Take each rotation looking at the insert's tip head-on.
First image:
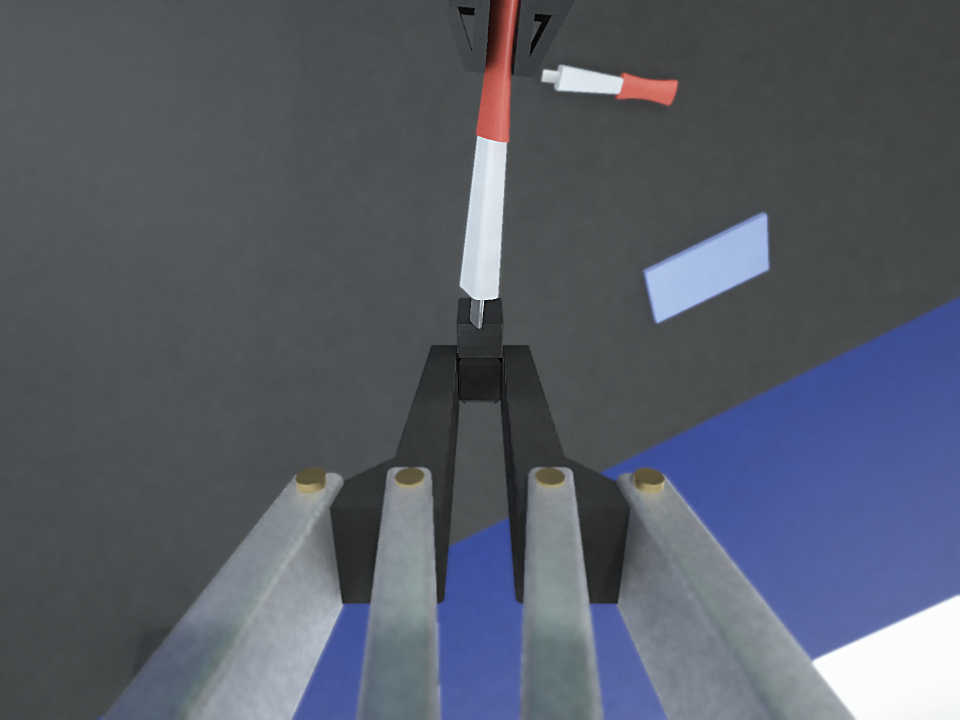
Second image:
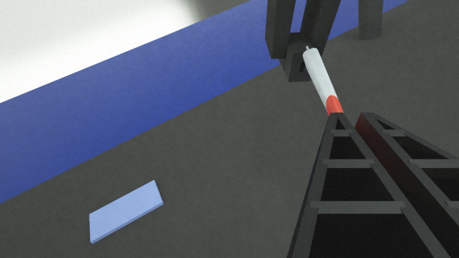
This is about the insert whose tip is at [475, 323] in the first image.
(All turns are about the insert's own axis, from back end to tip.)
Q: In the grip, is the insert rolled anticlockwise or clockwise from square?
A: Clockwise

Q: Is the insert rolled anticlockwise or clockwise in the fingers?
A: Clockwise
